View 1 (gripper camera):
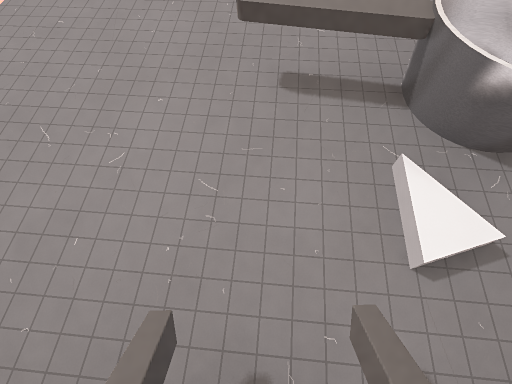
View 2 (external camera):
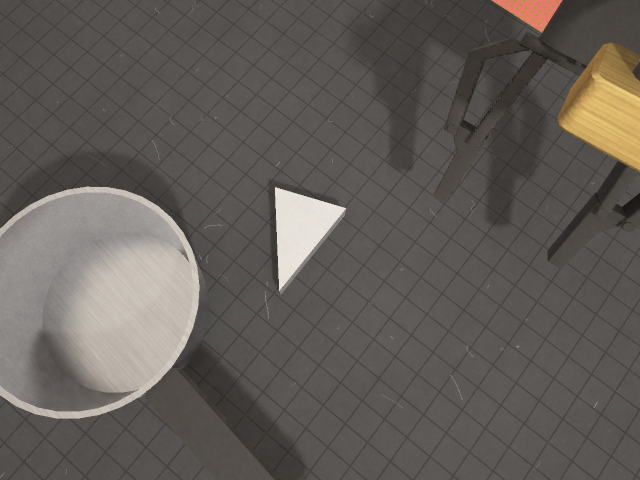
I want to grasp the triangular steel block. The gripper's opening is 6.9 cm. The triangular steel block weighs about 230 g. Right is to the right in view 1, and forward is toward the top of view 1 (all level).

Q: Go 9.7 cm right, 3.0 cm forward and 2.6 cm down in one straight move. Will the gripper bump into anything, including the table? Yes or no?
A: No
